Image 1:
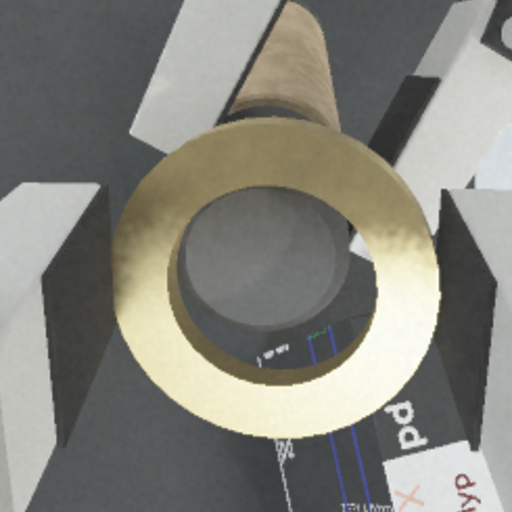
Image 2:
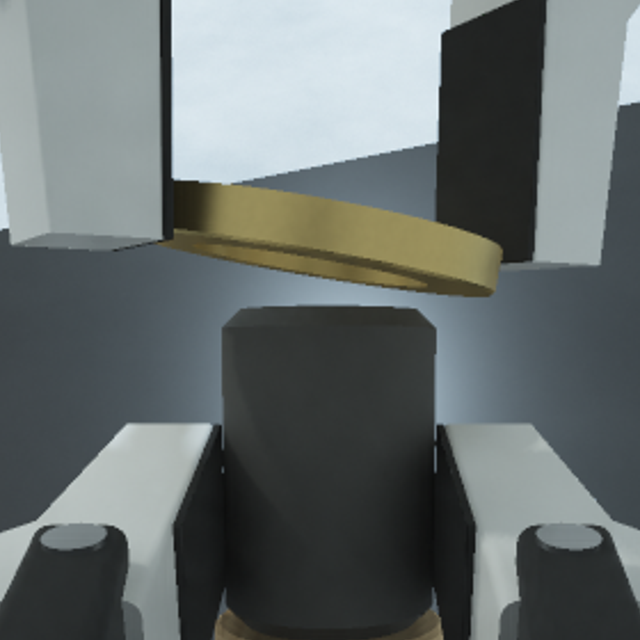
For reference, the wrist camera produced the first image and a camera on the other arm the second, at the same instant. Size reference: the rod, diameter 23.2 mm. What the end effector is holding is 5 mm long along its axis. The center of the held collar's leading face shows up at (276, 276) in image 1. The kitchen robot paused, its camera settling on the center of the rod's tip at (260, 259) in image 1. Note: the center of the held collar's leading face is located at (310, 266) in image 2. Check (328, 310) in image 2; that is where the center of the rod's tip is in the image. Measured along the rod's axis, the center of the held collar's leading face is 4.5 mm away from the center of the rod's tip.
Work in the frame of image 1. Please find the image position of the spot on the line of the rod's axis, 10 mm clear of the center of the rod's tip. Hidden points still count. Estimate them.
(258, 295)

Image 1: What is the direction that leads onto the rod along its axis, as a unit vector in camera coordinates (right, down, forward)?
[-0.01, -0.40, 0.92]

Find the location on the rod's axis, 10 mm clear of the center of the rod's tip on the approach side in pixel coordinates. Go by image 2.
(328, 214)

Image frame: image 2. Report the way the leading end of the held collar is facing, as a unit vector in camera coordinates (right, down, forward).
[-0.16, 0.98, 0.15]

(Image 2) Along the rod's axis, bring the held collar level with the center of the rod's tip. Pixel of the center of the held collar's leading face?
(310, 309)

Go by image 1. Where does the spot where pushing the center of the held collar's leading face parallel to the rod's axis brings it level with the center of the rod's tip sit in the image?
(277, 260)

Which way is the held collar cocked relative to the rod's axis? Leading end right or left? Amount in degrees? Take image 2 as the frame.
left, 9°

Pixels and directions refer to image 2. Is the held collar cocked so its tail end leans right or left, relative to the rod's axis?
right

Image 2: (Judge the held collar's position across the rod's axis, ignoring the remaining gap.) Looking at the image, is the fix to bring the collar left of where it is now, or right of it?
The fix is to bring it right.

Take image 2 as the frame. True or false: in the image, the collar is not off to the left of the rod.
False

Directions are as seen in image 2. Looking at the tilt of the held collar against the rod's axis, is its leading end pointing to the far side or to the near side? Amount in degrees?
far side, 1°

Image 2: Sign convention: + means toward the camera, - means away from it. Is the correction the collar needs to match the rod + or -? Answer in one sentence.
The correction is -.

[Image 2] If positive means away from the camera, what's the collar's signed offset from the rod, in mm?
-0.8 mm

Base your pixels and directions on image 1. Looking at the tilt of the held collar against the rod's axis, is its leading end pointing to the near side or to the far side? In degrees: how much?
far side, 5°

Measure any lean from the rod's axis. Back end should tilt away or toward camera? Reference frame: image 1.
away
